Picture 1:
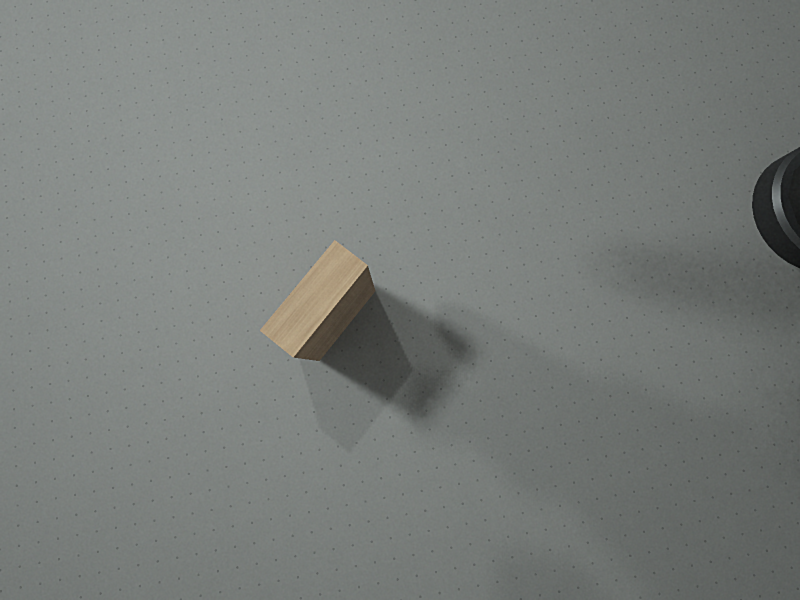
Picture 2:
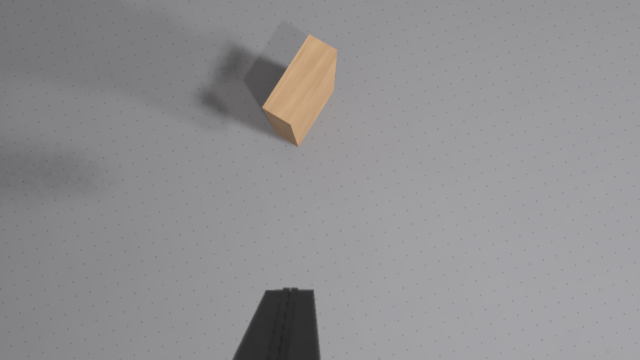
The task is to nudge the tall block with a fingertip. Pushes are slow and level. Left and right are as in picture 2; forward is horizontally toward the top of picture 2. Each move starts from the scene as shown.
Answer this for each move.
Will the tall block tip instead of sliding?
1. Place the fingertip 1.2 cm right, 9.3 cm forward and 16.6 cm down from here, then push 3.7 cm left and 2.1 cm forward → No
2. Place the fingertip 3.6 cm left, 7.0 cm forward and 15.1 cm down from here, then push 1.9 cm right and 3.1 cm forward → No
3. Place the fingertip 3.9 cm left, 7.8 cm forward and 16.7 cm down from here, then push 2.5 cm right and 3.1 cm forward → No
